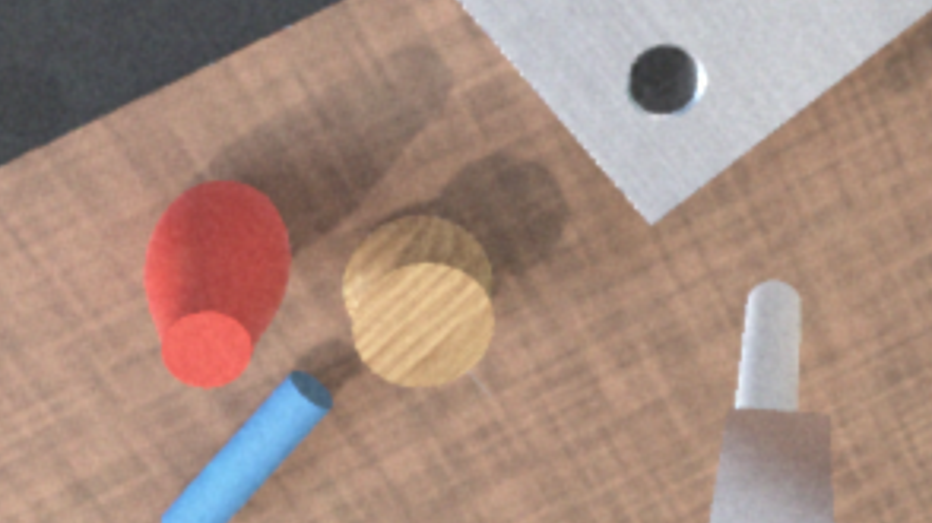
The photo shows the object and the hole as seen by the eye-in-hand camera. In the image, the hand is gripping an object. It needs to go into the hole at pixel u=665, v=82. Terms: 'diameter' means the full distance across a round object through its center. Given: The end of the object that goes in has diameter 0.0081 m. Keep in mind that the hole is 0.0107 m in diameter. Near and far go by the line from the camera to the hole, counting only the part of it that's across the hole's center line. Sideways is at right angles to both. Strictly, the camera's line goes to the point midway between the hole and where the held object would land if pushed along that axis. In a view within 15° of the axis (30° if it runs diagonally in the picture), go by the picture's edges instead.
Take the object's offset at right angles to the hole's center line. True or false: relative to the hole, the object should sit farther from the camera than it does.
False
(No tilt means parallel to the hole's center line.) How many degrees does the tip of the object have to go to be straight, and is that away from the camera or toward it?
10°, toward the camera
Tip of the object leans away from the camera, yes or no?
Yes
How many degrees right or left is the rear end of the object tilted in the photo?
14° left.
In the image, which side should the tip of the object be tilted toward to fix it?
Left
